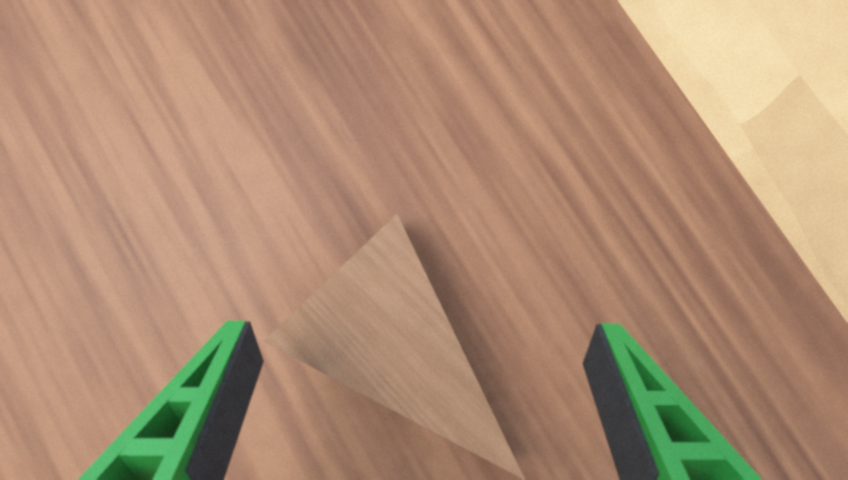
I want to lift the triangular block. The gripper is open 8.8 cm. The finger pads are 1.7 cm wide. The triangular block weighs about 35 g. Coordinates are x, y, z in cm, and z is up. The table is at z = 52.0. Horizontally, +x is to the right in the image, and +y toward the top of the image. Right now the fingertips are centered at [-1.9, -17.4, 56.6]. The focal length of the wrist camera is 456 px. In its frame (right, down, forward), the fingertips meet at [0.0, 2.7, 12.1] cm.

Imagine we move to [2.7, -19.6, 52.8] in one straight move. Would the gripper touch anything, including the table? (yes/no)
yes
